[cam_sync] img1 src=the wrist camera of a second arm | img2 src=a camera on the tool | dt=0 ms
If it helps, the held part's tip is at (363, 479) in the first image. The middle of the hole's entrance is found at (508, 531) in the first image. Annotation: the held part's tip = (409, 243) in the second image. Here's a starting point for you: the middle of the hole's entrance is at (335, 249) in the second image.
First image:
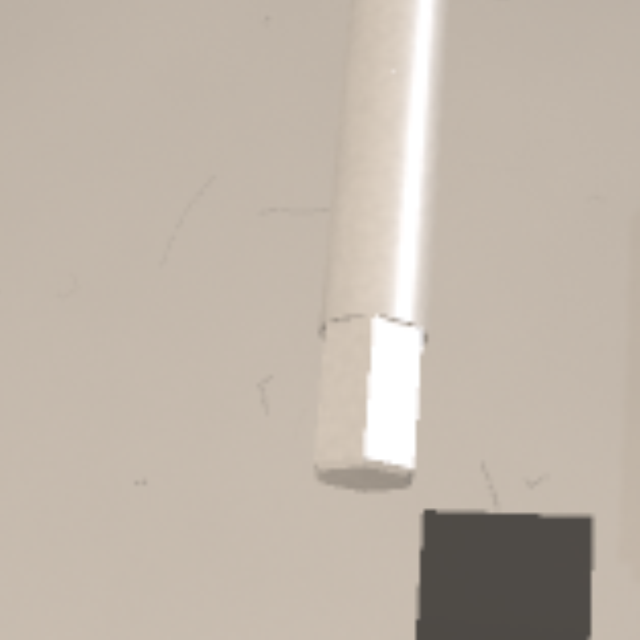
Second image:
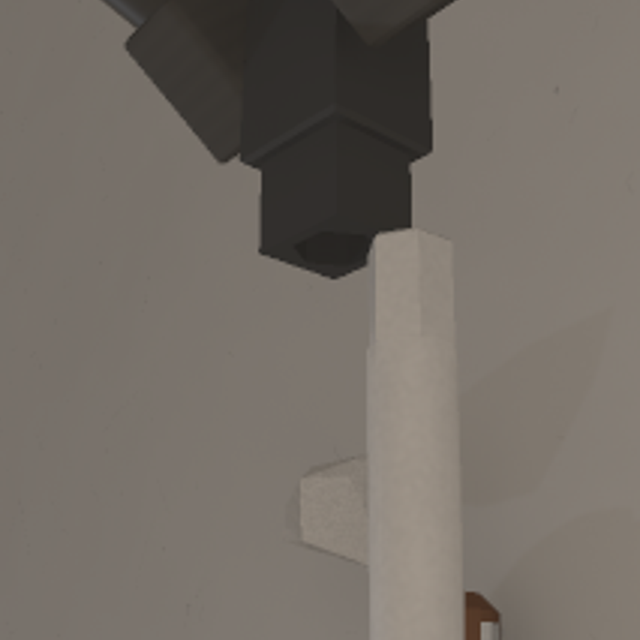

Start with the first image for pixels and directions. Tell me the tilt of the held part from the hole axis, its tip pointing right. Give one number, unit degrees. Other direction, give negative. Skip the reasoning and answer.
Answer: 0
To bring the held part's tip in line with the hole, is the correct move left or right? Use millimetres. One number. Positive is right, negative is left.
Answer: 9.5
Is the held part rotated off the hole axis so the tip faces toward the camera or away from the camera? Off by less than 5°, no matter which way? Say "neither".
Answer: neither
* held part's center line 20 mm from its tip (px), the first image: (383, 202)
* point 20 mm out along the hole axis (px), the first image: (518, 246)
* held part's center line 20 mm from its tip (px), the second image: (414, 470)
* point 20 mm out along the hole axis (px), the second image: (335, 457)
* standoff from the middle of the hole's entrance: 3.0 mm
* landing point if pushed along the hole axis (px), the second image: (408, 213)
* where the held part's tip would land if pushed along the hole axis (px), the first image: (360, 524)
